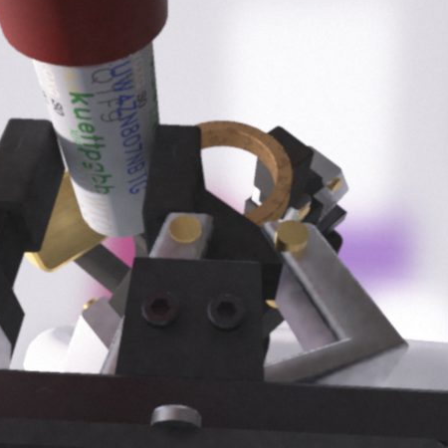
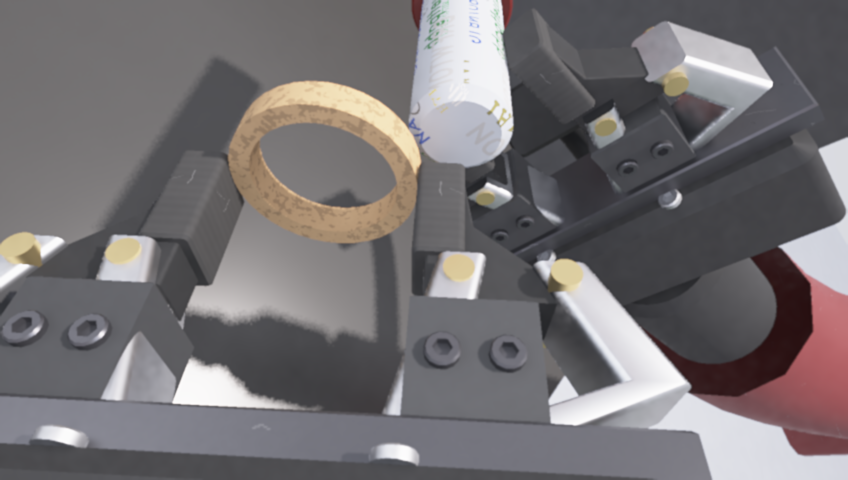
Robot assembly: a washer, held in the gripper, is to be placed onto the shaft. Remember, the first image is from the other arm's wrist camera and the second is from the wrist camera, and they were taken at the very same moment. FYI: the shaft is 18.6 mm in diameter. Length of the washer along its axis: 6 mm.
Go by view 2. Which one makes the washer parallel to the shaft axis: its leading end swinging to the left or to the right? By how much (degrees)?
2.0° left
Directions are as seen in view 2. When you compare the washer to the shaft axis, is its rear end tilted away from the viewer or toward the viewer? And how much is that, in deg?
1.1° away
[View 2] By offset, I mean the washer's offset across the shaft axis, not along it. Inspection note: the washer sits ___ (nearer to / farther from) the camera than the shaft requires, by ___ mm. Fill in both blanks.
Farther from, 9 mm
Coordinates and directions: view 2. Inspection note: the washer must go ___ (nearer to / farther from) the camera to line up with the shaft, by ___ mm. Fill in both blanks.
Nearer to, 9 mm
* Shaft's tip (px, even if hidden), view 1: (125, 206)
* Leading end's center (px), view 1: (221, 170)
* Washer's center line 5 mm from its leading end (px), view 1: (221, 183)
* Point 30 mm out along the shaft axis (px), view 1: (138, 271)
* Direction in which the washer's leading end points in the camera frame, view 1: [-0.02, -0.57, -0.82]
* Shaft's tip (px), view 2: (460, 135)
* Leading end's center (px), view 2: (331, 158)
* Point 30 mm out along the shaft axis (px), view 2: (459, 270)
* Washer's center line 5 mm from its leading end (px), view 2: (325, 177)
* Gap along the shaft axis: 1 mm
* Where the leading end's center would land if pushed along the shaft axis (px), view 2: (332, 156)
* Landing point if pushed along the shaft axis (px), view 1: (221, 168)
